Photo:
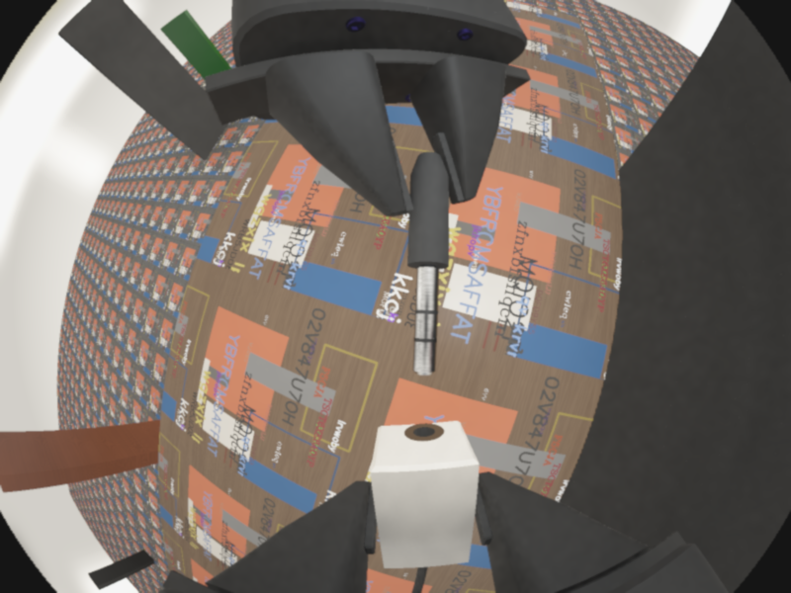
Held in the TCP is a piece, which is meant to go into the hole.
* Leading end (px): (423, 373)
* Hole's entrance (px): (424, 431)
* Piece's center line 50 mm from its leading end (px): (429, 200)
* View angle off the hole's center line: 62 deg
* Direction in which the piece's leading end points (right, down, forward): [-0.04, 1.00, -0.09]
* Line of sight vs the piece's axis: 80 deg
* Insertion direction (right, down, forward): [0.06, 1.00, 0.00]
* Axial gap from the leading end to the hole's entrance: 19 mm
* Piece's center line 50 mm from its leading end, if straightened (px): (412, 194)
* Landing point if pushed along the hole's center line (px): (426, 435)

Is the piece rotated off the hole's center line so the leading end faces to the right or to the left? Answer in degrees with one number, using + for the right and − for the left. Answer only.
-5

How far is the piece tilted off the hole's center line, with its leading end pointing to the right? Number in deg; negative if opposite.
-5

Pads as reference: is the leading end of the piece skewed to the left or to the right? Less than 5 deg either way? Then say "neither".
Left

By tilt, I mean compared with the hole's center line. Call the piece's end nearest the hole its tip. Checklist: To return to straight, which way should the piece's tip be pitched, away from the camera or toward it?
The tip should be pitched 5° away from the camera.

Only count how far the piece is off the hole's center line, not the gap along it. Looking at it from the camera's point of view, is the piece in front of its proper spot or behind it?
front

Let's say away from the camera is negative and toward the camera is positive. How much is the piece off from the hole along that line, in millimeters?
+2 mm
